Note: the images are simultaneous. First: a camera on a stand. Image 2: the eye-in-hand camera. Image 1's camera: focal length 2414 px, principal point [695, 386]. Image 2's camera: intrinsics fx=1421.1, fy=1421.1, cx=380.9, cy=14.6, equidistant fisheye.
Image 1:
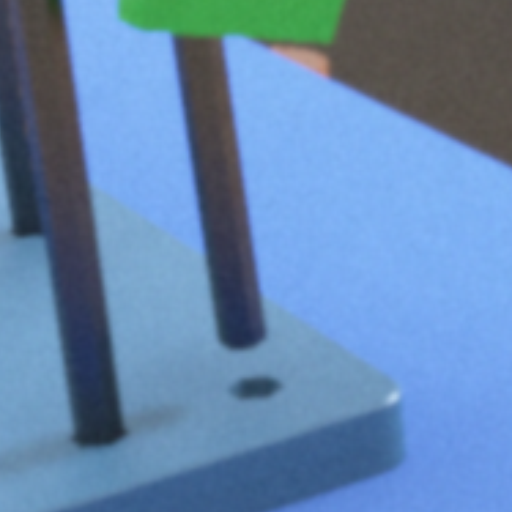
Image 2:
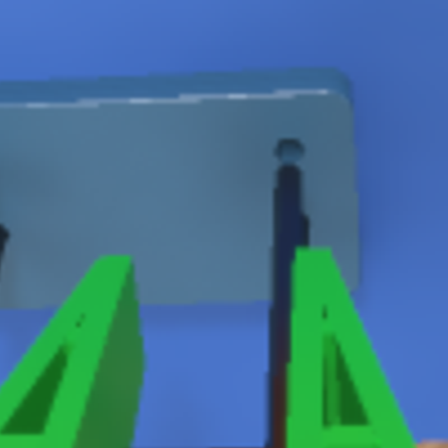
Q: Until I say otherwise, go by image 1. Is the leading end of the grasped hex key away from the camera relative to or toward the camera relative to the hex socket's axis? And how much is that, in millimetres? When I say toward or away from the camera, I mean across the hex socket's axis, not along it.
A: 0 mm

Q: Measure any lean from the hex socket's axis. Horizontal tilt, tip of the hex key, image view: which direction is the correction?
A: Left

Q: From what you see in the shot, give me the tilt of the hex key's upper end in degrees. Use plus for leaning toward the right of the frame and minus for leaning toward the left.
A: -2°

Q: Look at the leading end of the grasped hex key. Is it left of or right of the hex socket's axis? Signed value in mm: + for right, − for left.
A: -1

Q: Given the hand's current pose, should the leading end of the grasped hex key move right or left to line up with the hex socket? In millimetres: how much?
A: right, 1 mm
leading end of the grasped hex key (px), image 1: [243, 342]
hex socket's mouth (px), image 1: [255, 387]
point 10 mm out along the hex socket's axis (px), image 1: [242, 275]
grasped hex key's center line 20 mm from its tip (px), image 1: [207, 108]
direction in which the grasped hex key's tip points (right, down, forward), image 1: [0.06, 0.90, 0.43]
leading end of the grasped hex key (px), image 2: [289, 172]
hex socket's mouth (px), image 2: [289, 151]
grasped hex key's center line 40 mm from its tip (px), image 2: [283, 386]
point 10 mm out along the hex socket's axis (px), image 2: [289, 195]
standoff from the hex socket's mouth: 4 mm
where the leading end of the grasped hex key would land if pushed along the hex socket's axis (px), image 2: [289, 154]
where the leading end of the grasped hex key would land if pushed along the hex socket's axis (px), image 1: [248, 389]
